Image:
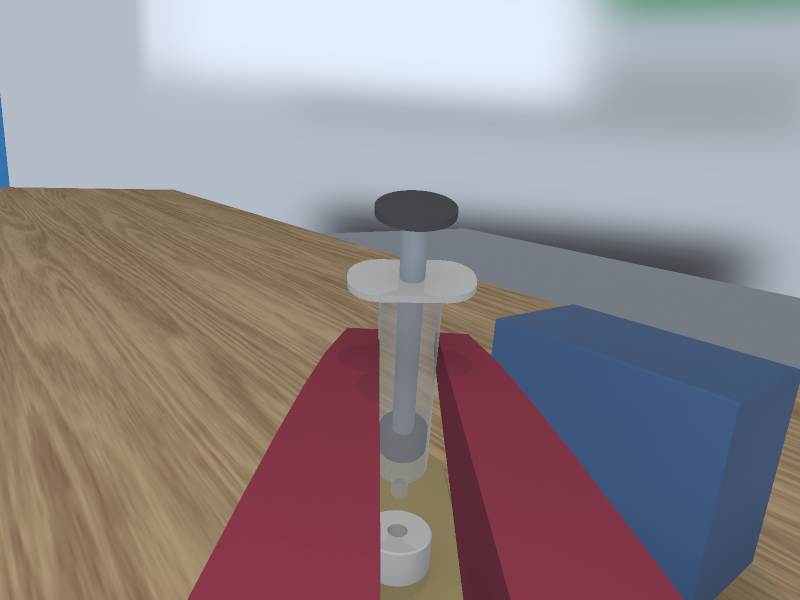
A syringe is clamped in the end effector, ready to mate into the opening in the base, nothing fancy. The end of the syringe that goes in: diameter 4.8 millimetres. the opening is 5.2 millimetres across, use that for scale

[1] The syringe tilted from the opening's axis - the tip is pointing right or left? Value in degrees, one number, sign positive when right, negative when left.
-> 1
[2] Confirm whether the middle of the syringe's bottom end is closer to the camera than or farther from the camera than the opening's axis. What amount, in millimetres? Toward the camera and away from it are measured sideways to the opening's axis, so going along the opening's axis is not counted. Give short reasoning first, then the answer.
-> Tip at x=399, y=493, opening at x=397, y=530
Gap along the axis ≈ 9.0 mm
Pushed straight in, it lands at x=396, y=523
Its miss has a component of 6.9 px farther from the camera
Scale that way ≈ 2.45 px/mm
Offset = 6.9 / 2.45 = 2.8 mm
Answer: 2.8 mm farther
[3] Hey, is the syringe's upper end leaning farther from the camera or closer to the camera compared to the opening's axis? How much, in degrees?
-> 18° closer
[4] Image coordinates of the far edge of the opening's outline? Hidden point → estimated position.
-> x=398, y=523
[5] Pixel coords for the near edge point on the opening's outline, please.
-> x=397, y=536
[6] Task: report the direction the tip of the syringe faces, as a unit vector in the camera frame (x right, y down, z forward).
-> [-0.04, 0.84, 0.54]
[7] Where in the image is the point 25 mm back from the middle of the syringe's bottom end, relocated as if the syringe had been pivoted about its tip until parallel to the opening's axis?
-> x=406, y=404
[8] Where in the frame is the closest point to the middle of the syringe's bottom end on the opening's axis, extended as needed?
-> x=400, y=499
